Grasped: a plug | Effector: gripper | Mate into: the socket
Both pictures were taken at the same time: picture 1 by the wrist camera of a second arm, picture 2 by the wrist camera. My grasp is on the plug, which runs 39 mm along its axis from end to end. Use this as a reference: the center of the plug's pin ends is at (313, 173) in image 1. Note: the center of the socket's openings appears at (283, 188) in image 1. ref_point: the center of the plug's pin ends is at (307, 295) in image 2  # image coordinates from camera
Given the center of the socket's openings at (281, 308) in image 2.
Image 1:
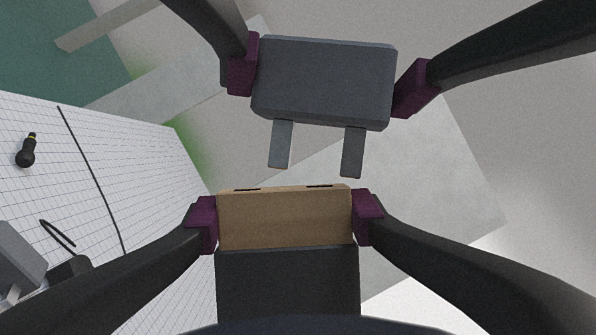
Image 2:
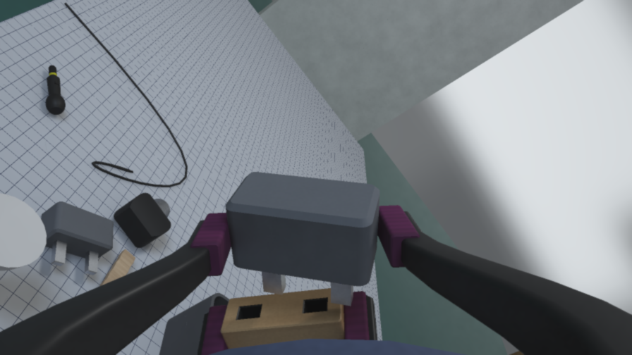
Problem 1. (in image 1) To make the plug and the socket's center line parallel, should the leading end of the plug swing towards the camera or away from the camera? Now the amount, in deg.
Away, 2 degrees
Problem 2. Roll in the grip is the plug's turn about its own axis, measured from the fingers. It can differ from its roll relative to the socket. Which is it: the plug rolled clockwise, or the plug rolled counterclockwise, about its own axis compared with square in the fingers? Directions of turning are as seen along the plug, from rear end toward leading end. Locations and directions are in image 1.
Clockwise
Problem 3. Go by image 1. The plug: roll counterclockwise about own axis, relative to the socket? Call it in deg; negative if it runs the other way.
-11
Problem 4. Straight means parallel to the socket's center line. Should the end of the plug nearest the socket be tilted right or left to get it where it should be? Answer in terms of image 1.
right
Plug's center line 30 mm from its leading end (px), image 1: (325, 75)
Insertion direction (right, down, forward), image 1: [0.05, 1.00, 0.05]
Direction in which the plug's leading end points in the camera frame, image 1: [-0.12, 0.99, 0.01]
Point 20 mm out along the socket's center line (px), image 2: (266, 262)
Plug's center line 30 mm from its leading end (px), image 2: (304, 218)
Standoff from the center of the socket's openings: 0.0040 m
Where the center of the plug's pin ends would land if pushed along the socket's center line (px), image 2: (310, 304)
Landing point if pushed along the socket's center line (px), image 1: (314, 186)
